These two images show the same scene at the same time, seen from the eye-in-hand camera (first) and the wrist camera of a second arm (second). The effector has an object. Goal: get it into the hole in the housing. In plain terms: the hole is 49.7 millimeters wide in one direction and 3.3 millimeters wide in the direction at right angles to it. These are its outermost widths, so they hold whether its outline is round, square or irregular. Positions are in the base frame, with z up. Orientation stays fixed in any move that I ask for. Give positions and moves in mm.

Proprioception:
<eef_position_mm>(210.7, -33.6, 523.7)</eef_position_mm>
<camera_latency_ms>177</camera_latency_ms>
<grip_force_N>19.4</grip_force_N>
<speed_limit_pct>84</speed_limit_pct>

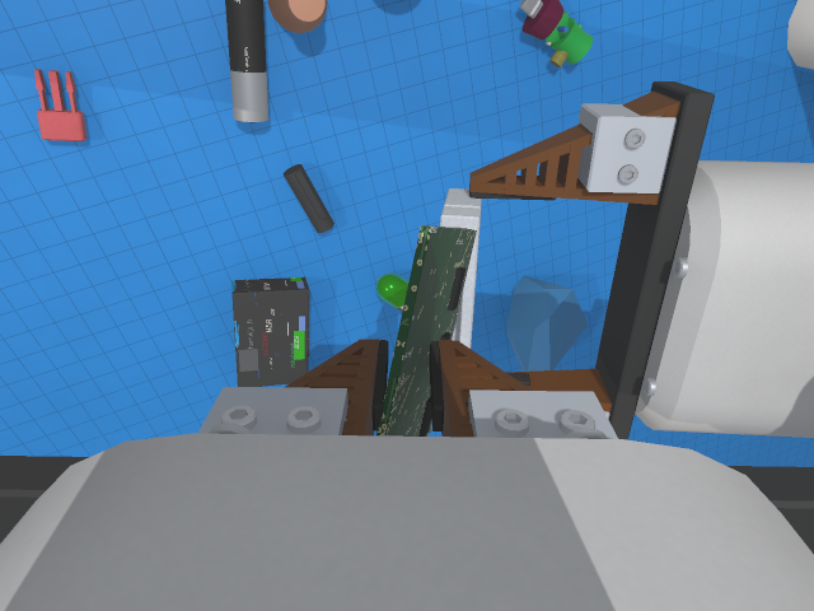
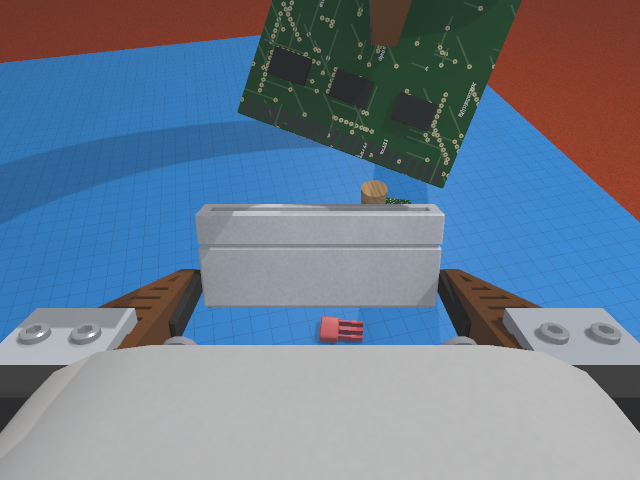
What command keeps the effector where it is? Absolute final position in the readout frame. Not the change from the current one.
(210.7, -33.6, 523.7)

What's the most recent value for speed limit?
84%
